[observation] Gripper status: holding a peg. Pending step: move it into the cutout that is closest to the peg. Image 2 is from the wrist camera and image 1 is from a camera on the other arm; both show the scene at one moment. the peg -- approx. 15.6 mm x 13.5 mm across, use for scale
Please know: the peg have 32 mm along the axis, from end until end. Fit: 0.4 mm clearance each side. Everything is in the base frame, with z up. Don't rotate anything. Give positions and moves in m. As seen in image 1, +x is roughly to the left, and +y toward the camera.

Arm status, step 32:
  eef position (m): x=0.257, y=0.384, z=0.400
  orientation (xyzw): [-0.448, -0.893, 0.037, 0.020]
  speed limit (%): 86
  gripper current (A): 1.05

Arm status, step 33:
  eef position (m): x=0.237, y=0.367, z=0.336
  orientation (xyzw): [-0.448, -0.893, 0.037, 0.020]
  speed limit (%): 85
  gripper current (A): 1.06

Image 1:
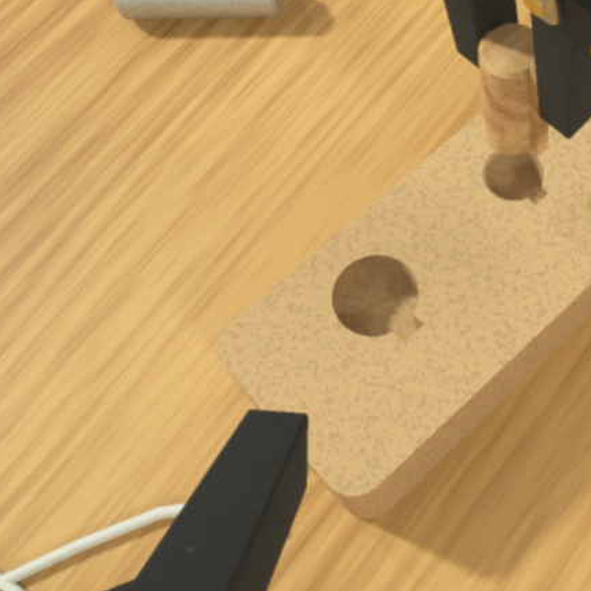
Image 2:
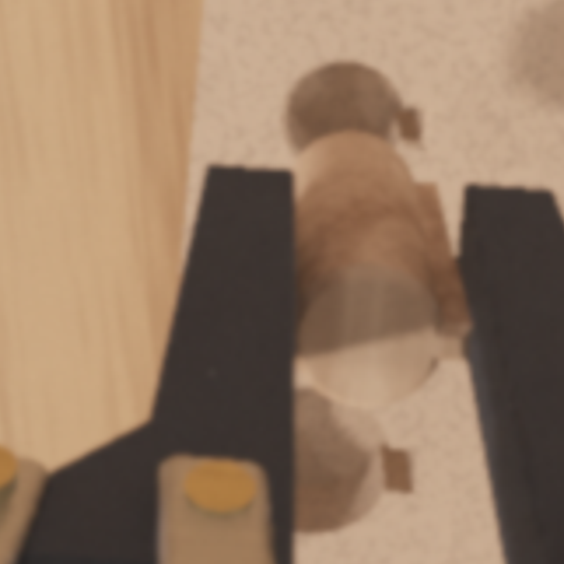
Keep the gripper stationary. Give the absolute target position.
x=0.237, y=0.367, z=0.336

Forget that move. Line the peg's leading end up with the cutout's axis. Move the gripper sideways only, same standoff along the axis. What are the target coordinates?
x=0.237, y=0.367, z=0.336

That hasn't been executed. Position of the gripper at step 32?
x=0.257, y=0.384, z=0.400
